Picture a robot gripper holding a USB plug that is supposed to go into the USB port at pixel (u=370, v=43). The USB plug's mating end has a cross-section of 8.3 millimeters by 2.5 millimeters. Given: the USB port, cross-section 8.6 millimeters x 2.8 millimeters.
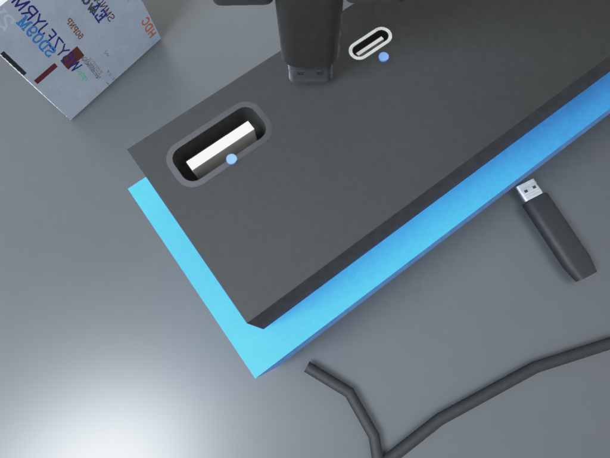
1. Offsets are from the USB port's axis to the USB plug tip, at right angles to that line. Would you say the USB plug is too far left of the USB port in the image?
Yes
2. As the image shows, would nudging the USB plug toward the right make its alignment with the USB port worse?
No
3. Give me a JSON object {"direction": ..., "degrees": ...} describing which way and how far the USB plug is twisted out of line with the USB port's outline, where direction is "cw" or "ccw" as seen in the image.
{"direction": "cw", "degrees": 36}
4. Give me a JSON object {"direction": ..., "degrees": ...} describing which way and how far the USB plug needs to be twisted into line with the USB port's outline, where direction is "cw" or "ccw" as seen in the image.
{"direction": "ccw", "degrees": 36}
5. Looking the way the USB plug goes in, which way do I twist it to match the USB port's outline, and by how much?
Counterclockwise, 36°
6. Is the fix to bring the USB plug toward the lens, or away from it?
Away from the lens, 9.8 mm.
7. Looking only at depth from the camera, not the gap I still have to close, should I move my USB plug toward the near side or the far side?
Toward the far side.
